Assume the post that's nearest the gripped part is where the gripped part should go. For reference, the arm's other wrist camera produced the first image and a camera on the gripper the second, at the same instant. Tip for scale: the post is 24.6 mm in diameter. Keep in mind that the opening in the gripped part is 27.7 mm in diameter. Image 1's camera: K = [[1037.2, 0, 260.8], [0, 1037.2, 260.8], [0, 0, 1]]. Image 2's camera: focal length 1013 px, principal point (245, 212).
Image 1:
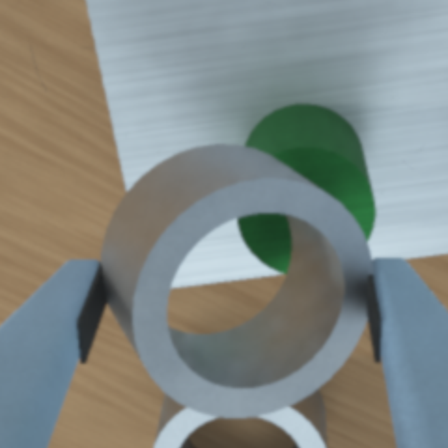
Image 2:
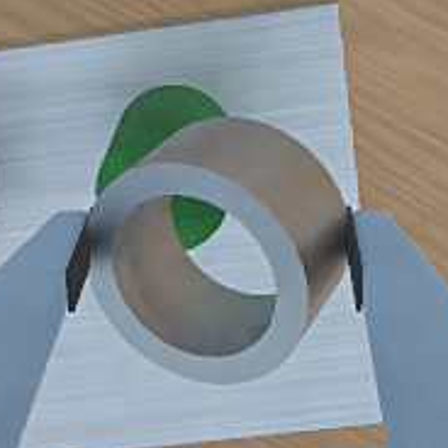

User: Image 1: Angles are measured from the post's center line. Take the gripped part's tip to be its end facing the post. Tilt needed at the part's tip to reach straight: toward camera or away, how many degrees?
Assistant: Toward, 4°

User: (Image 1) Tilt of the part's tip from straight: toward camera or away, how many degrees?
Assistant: Away, 4°

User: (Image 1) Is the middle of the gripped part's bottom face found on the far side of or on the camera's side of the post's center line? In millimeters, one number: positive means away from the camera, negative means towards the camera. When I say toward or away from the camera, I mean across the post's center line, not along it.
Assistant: 2.2

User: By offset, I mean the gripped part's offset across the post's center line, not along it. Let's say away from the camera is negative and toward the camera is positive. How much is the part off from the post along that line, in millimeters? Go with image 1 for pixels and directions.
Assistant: -2.2 mm

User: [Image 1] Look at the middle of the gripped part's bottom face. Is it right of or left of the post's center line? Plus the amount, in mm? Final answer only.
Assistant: 15.2 mm left

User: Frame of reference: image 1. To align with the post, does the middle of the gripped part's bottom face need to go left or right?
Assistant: right

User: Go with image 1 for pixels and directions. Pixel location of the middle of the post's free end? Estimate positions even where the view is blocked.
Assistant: (305, 214)

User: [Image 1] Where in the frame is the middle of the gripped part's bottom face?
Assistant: (213, 256)

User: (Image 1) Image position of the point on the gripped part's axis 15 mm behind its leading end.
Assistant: (245, 289)

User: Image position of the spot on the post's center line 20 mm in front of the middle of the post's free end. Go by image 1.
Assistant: (308, 259)

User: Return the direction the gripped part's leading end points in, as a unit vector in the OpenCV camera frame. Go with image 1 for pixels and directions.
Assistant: [-0.36, -0.34, 0.87]

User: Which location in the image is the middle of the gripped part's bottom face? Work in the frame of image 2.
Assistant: (244, 222)

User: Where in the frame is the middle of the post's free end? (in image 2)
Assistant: (162, 194)

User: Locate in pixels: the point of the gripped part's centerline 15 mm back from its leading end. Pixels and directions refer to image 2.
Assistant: (206, 262)

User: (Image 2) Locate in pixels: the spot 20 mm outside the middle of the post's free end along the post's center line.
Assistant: (150, 241)

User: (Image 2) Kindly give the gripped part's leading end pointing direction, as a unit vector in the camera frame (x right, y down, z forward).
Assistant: [0.39, -0.41, 0.82]

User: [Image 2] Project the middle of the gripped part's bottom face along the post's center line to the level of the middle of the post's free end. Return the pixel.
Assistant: (246, 187)

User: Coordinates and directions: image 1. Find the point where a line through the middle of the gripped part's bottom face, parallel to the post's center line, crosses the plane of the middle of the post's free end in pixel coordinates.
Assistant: (219, 221)
